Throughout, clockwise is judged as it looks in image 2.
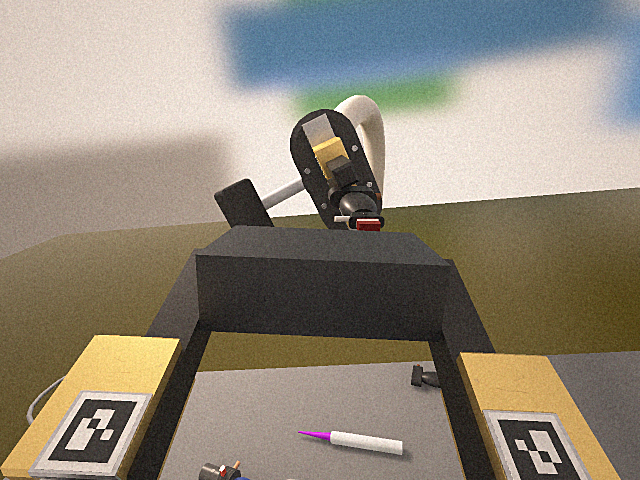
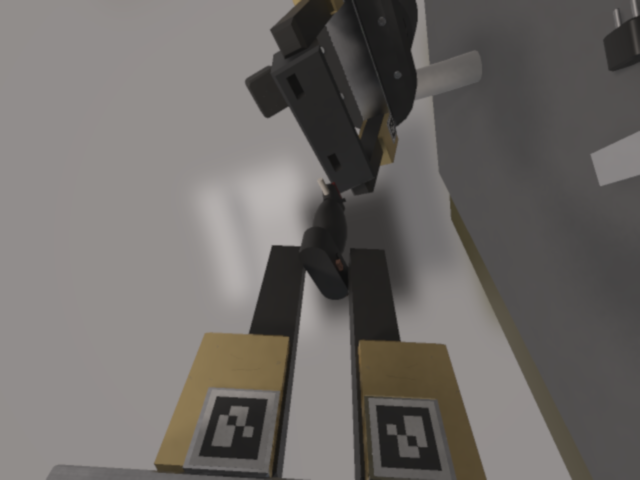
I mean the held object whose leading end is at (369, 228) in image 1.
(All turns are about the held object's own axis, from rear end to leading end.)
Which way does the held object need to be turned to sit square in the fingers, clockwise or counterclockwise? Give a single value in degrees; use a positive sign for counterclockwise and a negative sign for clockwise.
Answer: -26
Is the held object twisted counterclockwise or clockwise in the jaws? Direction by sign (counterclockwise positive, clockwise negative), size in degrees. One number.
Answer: 26
